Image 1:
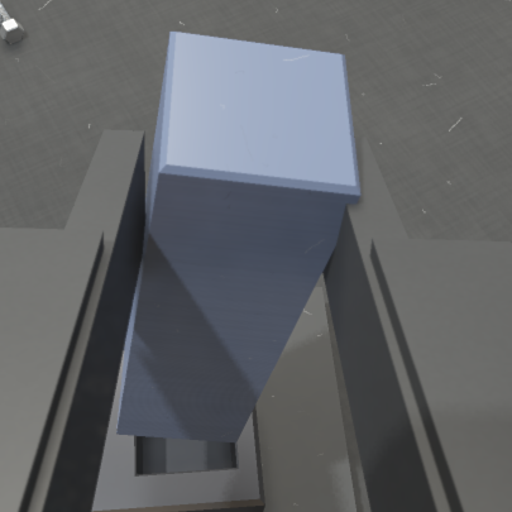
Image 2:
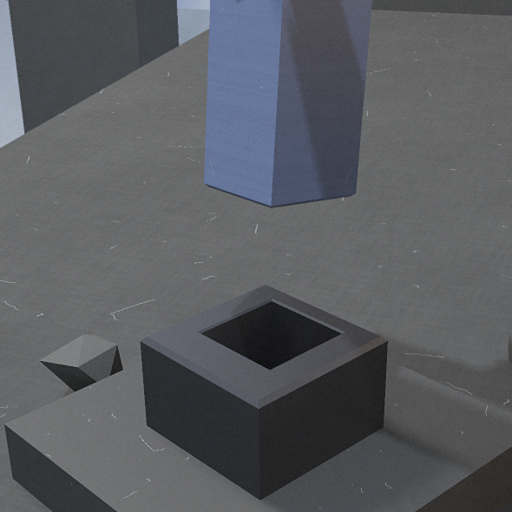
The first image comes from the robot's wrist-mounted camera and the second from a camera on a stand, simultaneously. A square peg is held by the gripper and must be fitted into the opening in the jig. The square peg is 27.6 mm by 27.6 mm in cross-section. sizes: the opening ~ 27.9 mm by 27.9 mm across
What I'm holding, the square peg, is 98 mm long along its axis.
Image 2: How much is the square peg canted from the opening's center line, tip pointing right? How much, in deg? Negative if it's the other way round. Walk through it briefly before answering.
Tip at [278, 191]
30 mm back along its center line: [285, 72]
If it were straight, that would be at [278, 76]
The difference has a component of 7.8 px right
At about 4.1 px/mm, that's 7.8 / 4.1 = 1.9 mm
Its upper end leans asin(1.9 / 30) = 4° that way, so its tip points left
So: -4
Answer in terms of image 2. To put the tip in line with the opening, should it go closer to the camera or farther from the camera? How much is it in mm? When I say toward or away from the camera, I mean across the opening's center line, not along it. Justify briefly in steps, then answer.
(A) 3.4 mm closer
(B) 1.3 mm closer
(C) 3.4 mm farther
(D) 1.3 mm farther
Image 2: tip at [278, 191], opening at [270, 331]
Image 1: tip at [179, 383], opening at [184, 420]
Let g be the gap along the axis, d the offset away from image 2's camera, and s the offset to the right in image 2
s ≈ 2.4 mm
In image 2 it looks 36.0 mm out along the axis: 0.87 g + 0.49 d = 36.0
In image 1 it looks -0.7 mm across the axis (right is positive): 0.71 d + 0.7 s = -0.7
Solving: g = 43.3 mm, d = -3.4 mm
So: C
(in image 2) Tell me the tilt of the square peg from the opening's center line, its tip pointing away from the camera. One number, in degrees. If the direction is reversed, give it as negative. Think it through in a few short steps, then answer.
Tip at [278, 191]
30 mm back along its center line: [285, 72]
If it were straight, that would be at [278, 76]
The difference has a component of 4.9 px farther from the camera
At about 1.1 px/mm, that's 4.9 / 1.1 = 4.5 mm
Its upper end leans asin(4.5 / 30) = 9° that way, so its tip points closer to the camera
So: -9
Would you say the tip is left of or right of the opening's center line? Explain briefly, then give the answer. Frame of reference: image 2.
Tip at [278, 191], opening at [270, 331]
Gap along the axis ≈ 43.1 mm
Pushed straight in, it lands at [279, 337]
Its miss has a component of 8.7 px right
Scale that way ≈ 3.62 px/mm
Offset = 8.7 / 3.62 = 2.4 mm
So: Right
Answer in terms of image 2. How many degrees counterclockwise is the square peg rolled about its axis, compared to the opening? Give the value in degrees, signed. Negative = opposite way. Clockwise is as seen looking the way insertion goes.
-5
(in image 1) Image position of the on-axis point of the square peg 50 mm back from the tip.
[210, 276]
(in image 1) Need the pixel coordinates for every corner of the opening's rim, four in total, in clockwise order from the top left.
[135, 377], [229, 371], [237, 467], [136, 474]
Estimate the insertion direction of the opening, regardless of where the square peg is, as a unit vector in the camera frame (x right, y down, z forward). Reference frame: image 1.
[-0.02, 0.55, 0.84]
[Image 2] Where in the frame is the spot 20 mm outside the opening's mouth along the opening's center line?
[270, 267]
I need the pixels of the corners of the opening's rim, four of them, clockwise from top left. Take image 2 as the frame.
[200, 331], [271, 299], [342, 332], [269, 368]
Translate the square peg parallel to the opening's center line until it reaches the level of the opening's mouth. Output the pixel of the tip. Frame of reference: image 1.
[183, 435]
